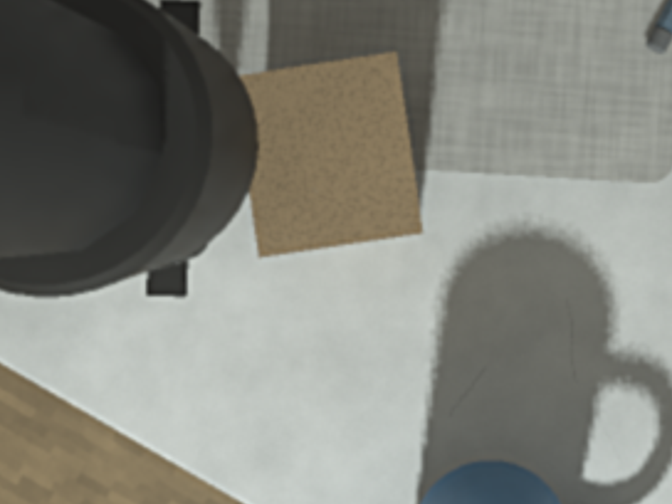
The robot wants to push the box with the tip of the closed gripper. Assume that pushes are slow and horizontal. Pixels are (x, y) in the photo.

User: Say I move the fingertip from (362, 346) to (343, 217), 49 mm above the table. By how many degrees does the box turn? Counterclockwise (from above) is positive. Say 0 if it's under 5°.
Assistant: 0
